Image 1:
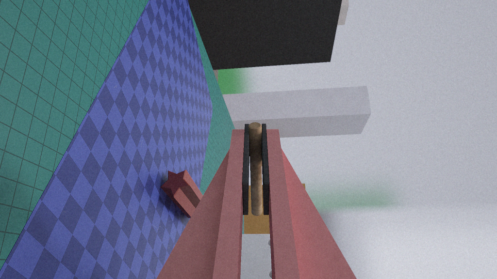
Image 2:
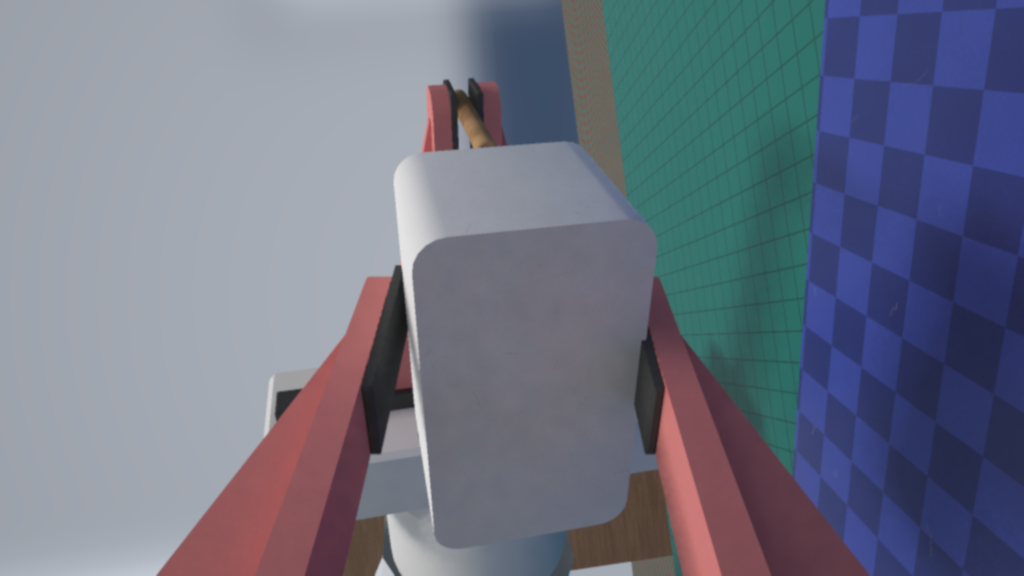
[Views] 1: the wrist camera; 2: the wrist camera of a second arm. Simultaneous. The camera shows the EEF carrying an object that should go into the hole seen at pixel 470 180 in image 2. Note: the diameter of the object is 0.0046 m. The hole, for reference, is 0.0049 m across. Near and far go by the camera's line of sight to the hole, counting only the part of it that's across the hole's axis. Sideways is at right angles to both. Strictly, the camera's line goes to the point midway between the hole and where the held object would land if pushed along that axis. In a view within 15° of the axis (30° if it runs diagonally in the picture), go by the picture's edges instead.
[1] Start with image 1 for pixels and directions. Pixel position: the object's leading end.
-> (256, 212)
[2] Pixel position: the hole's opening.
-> (272, 242)
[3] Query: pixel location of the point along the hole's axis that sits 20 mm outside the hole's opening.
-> (273, 212)
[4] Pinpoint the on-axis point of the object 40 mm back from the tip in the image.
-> (255, 135)
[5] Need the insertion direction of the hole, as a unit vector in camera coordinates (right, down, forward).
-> [0.02, 0.84, 0.55]
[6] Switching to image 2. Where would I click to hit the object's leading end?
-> (488, 152)
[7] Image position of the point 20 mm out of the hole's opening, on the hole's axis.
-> (454, 141)
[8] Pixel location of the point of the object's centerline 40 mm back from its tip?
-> (460, 102)
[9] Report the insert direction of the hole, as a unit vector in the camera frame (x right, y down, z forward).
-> [0.21, 0.52, -0.83]
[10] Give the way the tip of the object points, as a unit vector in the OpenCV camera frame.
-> [0.20, 0.49, -0.85]
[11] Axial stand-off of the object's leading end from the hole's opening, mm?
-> 24.2 mm
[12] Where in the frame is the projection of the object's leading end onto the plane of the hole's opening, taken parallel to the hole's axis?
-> (512, 199)
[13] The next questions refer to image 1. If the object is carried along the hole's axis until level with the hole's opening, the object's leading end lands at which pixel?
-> (257, 249)
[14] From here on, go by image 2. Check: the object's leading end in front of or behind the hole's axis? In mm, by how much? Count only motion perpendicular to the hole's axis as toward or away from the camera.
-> Behind, 7.0 mm
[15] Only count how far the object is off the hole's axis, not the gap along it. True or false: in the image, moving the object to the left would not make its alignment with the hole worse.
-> True
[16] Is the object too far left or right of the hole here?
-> right
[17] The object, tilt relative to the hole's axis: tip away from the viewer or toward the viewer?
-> Toward
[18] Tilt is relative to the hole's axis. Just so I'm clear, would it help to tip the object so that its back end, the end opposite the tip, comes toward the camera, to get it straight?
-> Yes
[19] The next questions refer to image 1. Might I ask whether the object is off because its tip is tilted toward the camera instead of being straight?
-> No
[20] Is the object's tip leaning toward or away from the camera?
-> It's leaning away from the camera.
